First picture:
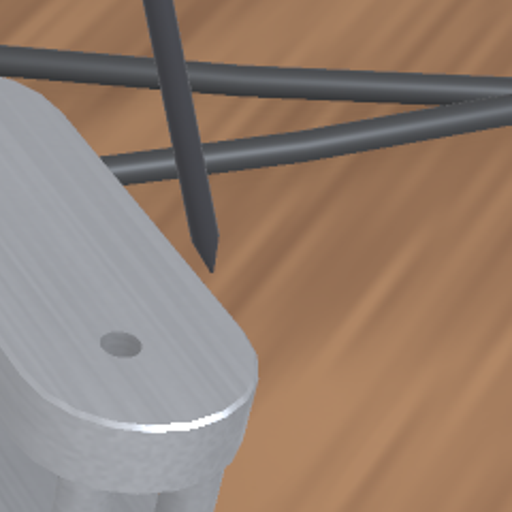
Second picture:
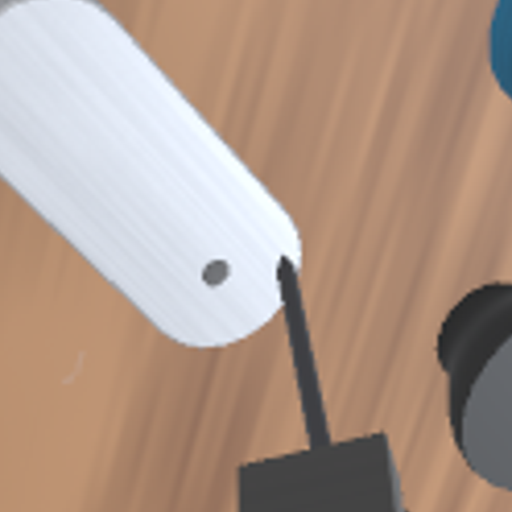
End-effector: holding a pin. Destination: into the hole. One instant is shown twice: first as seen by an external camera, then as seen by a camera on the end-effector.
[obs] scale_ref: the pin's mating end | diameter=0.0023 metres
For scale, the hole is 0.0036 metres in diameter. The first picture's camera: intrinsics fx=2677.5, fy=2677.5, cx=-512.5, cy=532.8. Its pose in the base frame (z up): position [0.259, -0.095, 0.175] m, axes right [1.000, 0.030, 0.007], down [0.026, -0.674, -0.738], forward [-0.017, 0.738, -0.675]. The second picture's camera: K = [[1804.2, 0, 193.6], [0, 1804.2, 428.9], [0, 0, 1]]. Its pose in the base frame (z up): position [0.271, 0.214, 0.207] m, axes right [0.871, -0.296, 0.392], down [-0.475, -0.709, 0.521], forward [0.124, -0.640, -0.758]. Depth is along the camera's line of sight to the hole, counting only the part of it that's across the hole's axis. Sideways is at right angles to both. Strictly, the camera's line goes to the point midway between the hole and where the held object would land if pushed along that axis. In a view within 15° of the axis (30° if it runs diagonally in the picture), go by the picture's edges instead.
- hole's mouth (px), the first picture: x=120, y=344
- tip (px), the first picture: x=211, y=271
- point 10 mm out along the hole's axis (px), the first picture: x=140, y=250
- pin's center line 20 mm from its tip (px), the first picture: x=171, y=69
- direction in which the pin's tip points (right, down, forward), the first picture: [0.32, 0.76, 0.56]
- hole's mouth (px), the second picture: x=215, y=273
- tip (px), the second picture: x=283, y=255
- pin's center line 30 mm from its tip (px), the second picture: x=311, y=399
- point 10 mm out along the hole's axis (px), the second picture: x=250, y=312
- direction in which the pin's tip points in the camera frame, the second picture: [-0.06, -0.58, 0.81]
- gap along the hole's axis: 6.3 mm
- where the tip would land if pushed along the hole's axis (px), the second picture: x=260, y=231
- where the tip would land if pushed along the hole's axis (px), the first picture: x=198, y=330
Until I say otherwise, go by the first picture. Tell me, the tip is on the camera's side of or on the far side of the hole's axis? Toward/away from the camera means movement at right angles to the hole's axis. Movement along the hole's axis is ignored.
far side
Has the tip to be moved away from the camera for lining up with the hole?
no
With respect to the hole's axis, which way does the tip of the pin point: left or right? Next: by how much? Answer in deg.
right, 20°
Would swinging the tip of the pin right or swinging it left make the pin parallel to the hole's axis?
left
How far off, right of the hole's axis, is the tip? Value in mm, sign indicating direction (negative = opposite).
6.1
